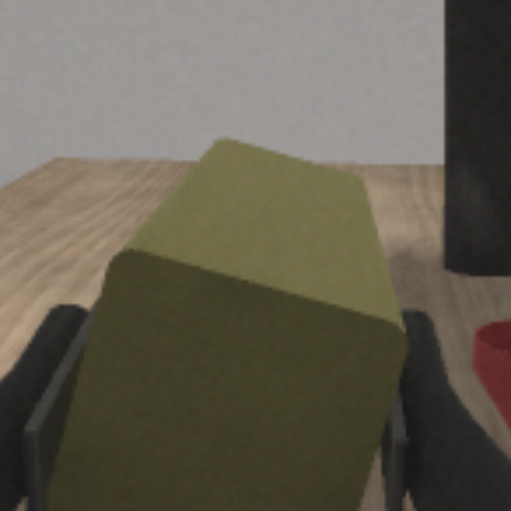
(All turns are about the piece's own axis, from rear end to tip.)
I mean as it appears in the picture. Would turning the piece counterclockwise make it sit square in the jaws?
yes

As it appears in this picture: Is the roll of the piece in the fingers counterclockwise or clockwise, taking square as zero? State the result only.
clockwise

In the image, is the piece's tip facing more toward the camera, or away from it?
away

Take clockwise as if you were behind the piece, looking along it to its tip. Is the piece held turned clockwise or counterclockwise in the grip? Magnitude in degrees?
clockwise, 15°

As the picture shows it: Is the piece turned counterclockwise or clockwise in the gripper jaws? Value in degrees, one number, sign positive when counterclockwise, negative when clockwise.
-15
